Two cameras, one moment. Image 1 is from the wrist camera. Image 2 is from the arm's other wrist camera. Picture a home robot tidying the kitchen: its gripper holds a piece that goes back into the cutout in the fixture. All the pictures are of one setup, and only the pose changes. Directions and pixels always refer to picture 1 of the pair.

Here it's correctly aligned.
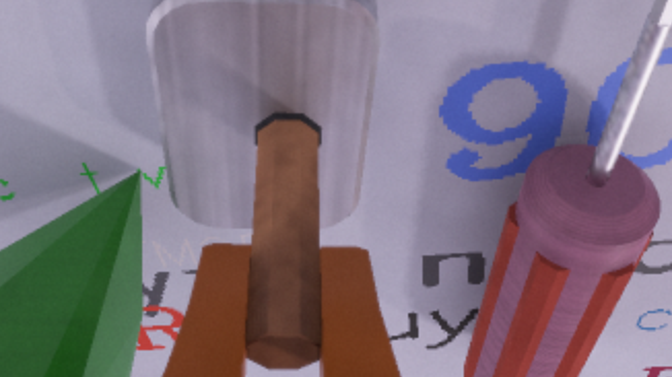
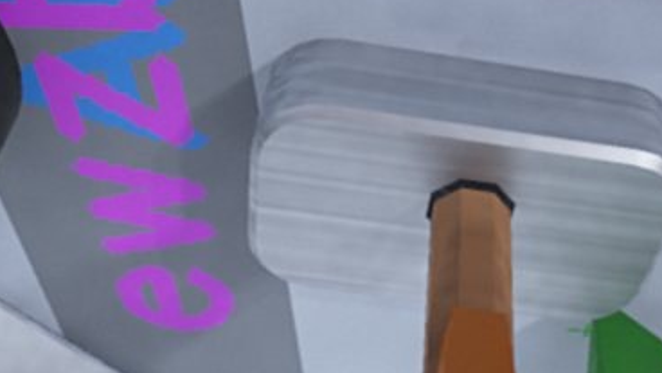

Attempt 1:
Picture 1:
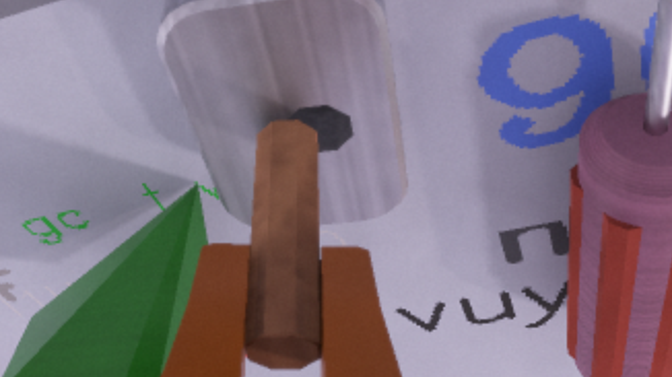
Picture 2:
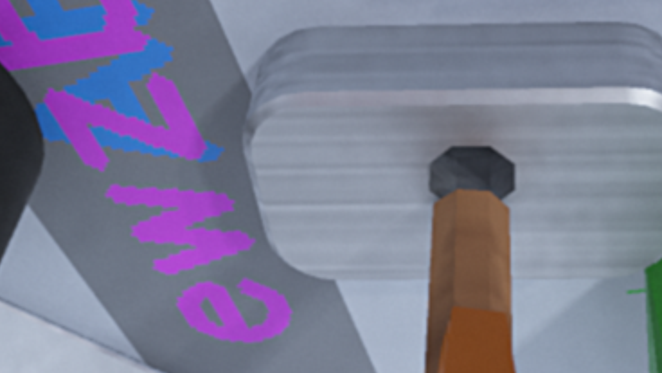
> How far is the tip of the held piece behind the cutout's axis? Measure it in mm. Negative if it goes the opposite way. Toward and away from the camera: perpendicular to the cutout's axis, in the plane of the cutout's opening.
0.5
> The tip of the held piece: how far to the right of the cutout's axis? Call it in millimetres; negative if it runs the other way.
-4.2
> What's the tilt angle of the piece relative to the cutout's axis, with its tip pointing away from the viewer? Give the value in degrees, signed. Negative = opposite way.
0
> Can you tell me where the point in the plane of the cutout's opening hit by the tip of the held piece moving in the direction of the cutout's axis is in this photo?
[288, 132]
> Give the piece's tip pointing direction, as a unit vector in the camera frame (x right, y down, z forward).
[0.02, -0.73, 0.69]

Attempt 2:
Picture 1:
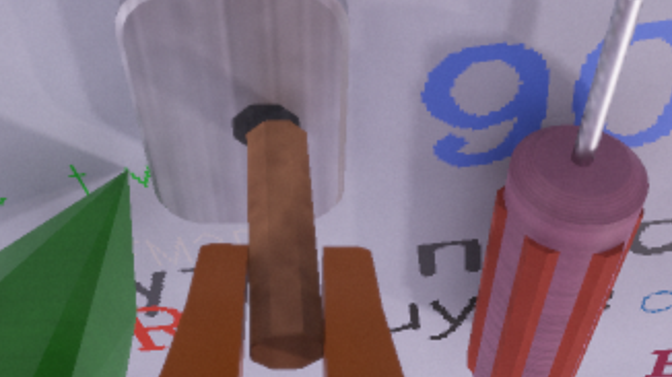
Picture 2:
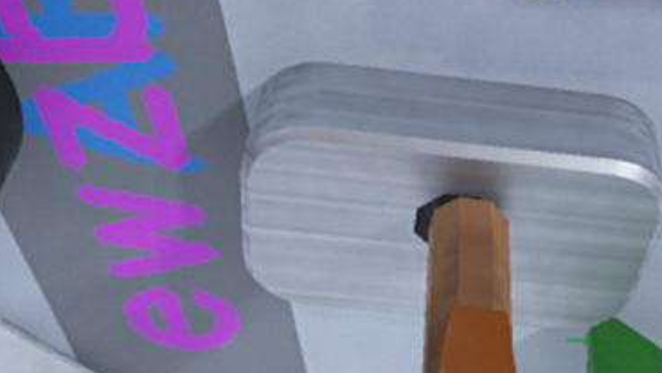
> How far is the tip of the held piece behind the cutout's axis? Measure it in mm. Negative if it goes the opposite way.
1.1
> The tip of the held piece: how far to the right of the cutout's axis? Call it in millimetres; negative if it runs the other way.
1.5
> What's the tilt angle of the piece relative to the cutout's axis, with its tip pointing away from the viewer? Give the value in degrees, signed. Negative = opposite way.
0
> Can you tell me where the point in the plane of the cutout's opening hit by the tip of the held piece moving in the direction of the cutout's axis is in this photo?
[276, 133]
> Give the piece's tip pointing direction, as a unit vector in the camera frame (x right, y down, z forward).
[-0.04, -0.72, 0.69]

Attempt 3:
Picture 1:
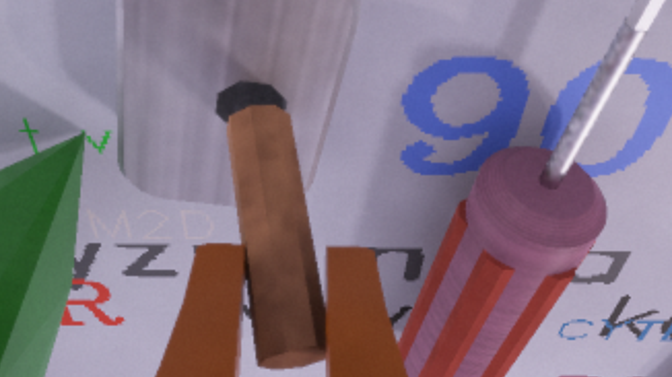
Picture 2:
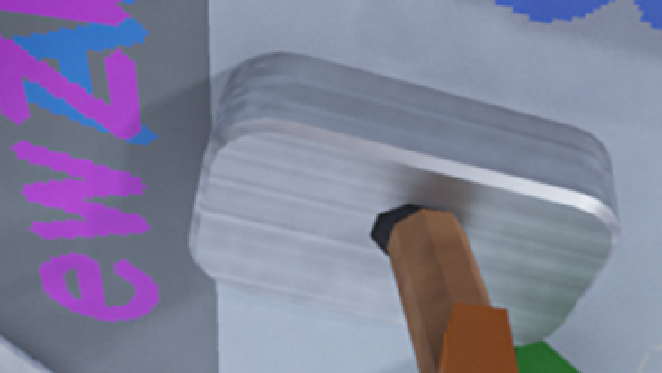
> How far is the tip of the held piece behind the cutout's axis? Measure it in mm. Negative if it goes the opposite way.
1.2
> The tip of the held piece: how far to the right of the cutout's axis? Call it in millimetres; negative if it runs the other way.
1.0
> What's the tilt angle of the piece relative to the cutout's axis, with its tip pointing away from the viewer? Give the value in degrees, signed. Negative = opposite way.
-12
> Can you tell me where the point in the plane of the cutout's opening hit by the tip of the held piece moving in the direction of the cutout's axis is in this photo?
[258, 114]
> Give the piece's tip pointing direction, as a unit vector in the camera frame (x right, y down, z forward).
[-0.15, -0.85, 0.51]
